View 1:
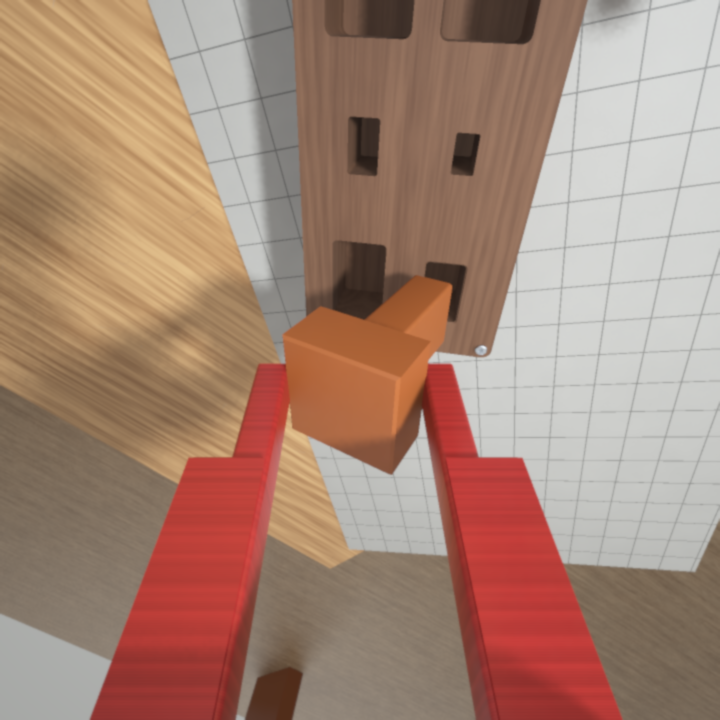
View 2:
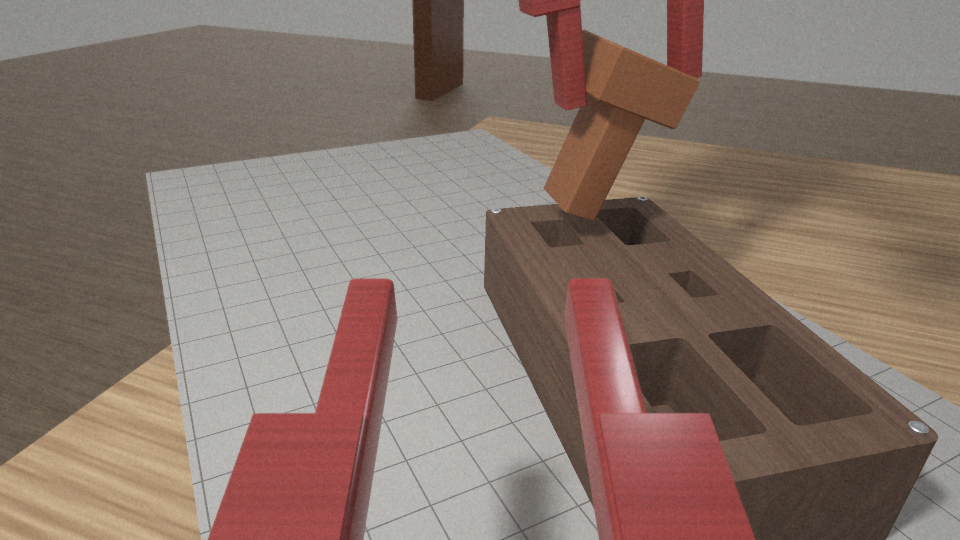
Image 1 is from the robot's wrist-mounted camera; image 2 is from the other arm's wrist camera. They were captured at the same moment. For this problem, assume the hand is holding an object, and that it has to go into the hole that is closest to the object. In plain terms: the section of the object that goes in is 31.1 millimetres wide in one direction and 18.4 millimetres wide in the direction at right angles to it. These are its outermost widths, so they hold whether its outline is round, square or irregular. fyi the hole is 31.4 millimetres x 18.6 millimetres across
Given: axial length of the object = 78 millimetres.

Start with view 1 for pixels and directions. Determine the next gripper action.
Swing the object's rear end 21° right and 2° away from the camera, pivoting on its tip. Move the object 5 mm right. Then push it straight in.
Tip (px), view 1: [429, 309]
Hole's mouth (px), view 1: [441, 293]
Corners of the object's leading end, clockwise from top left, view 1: [413, 274], [452, 284], [443, 343], [408, 332]
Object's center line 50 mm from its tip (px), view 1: [377, 365]
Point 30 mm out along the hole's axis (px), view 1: [439, 327]
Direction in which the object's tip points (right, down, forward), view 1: [0.52, -0.50, 0.69]
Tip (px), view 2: [568, 203]
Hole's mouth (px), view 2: [557, 231]
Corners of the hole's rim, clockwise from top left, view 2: [530, 220], [563, 218], [585, 243], [550, 247]
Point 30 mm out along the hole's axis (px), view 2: [562, 177]
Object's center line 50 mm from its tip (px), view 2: [612, 111]
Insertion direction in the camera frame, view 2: [-0.02, 0.87, 0.49]
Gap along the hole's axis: 15 mm
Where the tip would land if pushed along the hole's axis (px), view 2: [565, 230]
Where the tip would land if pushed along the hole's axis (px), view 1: [430, 294]
